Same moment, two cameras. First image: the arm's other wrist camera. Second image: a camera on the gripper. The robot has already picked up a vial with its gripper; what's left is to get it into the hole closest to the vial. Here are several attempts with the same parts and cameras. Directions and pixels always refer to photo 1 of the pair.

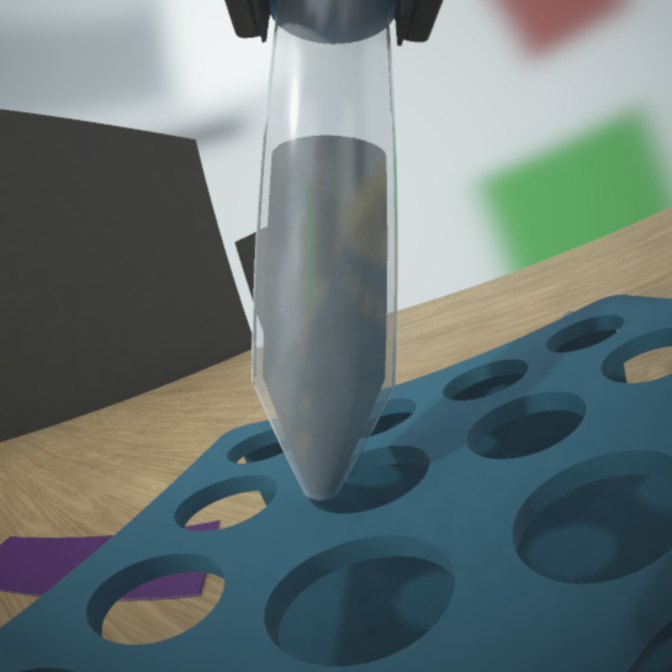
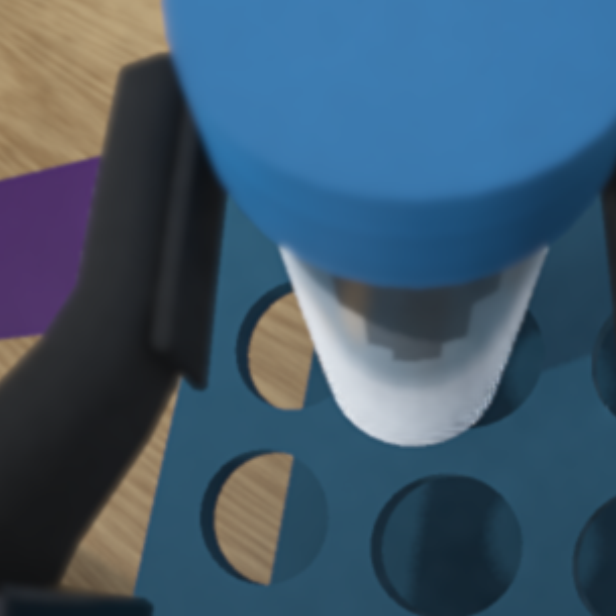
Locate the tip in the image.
(321, 492)

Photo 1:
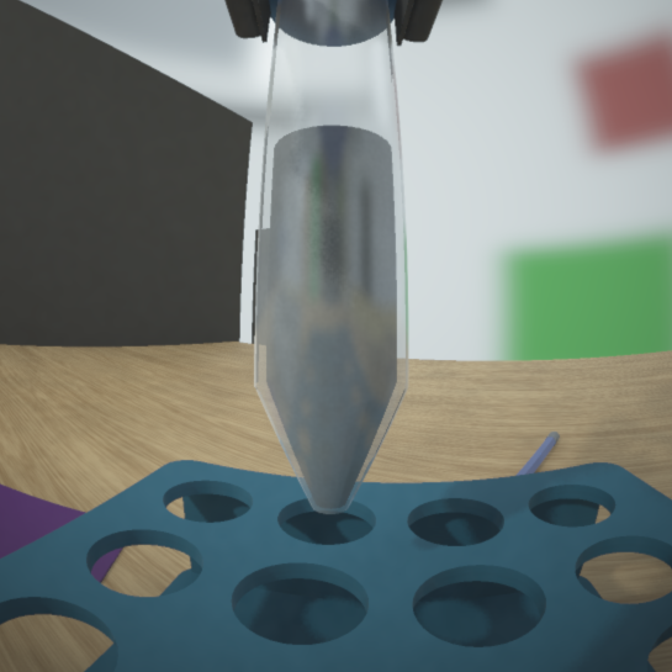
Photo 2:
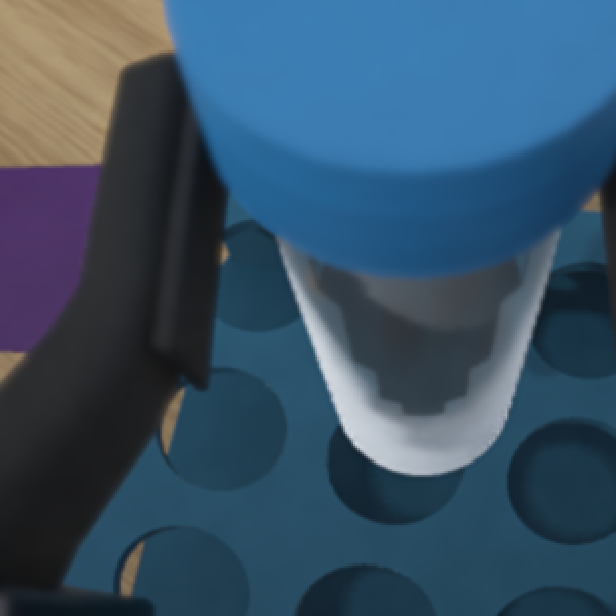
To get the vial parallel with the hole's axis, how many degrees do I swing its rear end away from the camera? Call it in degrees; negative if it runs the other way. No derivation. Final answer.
-3
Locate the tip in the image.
(330, 506)

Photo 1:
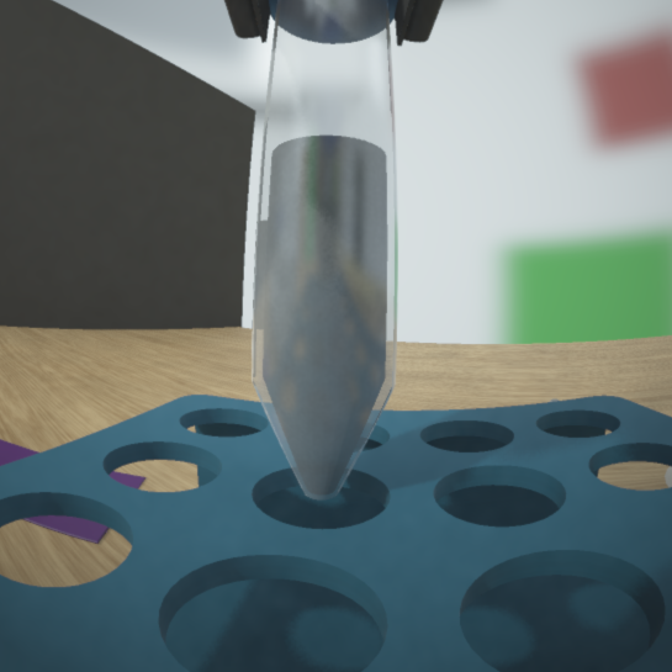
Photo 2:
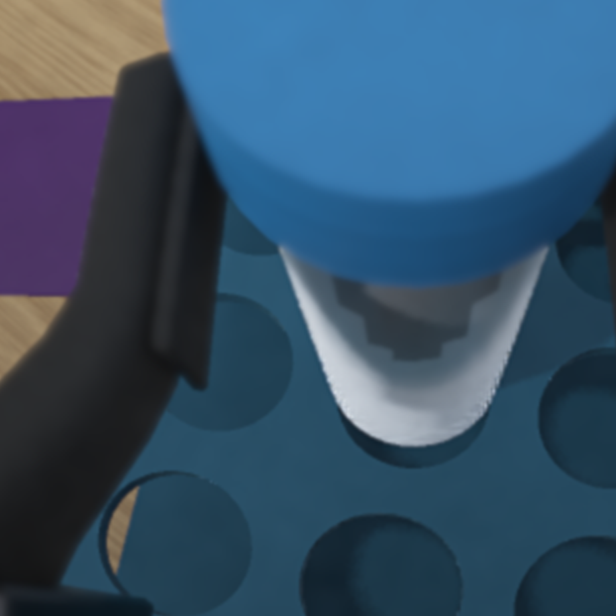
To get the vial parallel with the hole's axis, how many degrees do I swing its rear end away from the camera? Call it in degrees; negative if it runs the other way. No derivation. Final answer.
0
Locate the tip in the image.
(321, 492)

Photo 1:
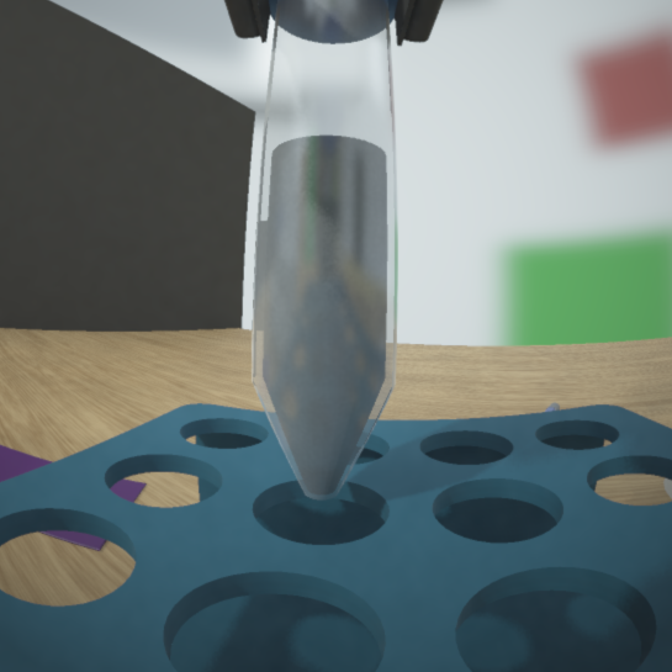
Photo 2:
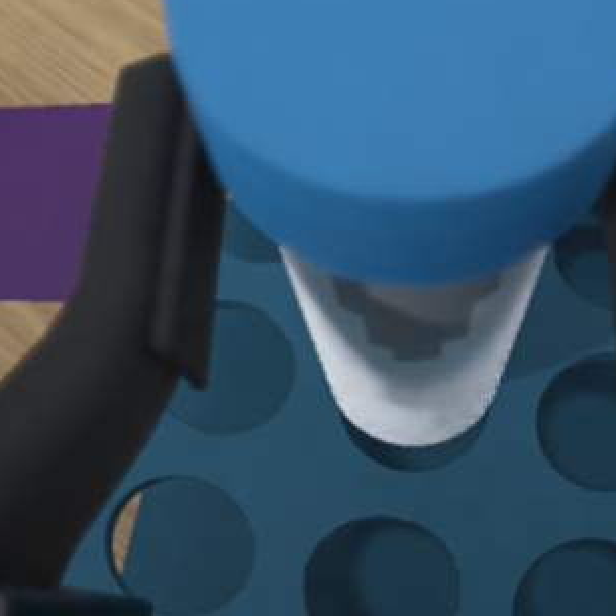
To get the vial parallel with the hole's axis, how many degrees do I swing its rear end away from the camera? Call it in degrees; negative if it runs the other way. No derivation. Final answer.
0
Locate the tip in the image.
(321, 492)
